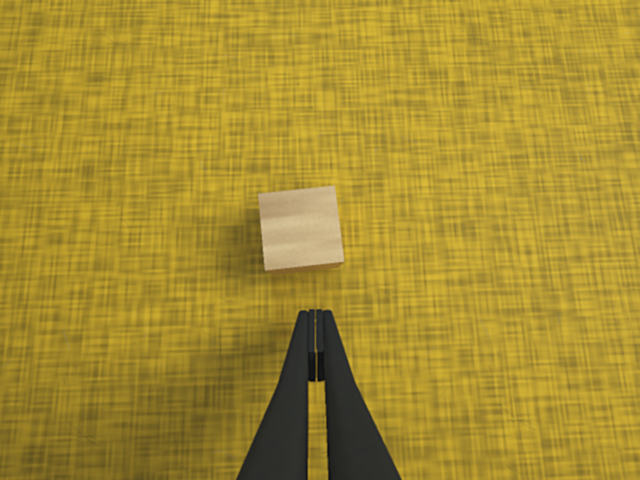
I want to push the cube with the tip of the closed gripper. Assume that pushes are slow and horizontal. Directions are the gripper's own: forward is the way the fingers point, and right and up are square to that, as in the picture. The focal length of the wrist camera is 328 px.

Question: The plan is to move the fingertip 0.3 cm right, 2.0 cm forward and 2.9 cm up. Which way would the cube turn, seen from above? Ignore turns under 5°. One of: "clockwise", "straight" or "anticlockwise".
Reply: anticlockwise

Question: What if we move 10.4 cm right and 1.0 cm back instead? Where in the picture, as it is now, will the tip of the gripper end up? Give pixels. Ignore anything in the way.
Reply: (607, 335)
